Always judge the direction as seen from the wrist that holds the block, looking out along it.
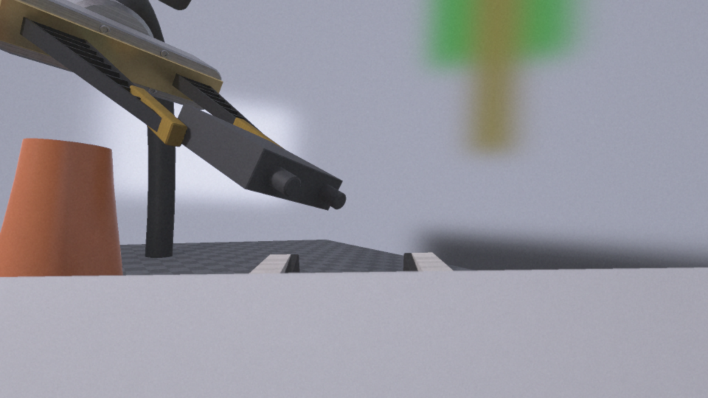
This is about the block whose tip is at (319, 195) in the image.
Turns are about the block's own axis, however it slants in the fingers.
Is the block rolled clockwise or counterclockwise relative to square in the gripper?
Counterclockwise

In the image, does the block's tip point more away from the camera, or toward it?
Toward

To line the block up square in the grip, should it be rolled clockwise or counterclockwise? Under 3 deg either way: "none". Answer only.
Clockwise
